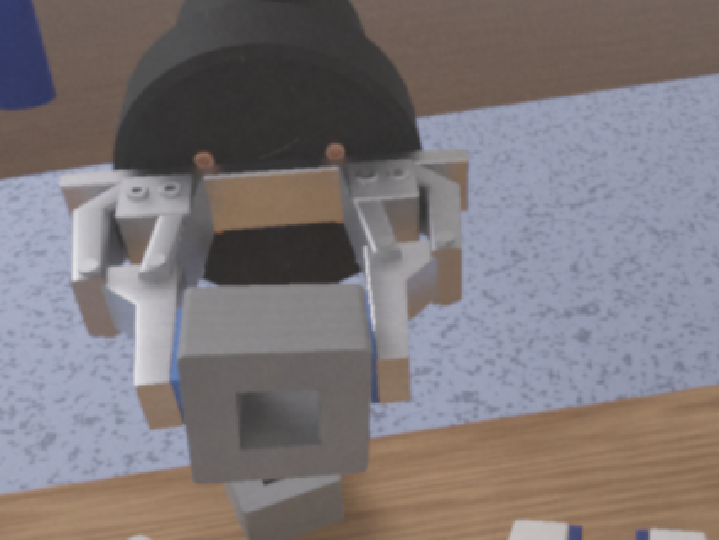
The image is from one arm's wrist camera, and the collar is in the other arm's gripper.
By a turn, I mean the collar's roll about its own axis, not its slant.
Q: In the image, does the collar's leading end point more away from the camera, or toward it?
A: toward
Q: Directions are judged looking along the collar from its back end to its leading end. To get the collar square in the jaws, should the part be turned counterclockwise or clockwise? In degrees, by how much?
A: clockwise, 5°
